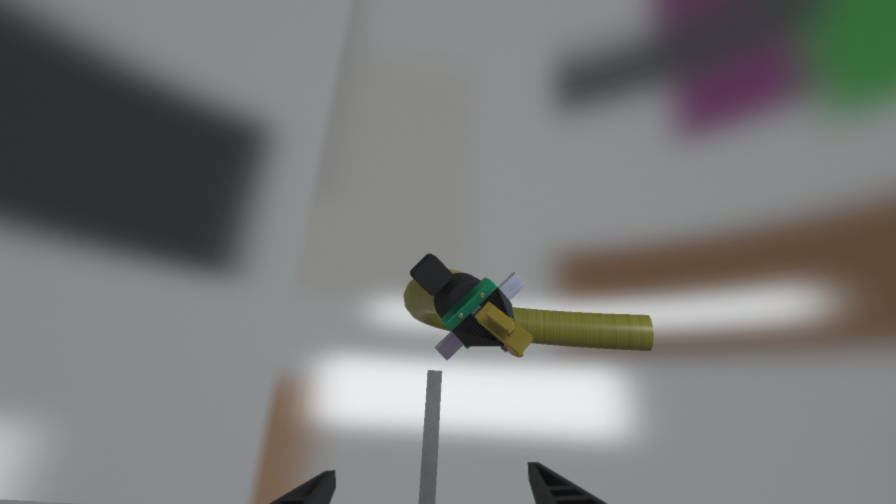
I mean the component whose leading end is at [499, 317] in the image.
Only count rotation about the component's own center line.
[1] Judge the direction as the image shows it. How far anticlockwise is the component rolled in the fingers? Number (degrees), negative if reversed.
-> 6
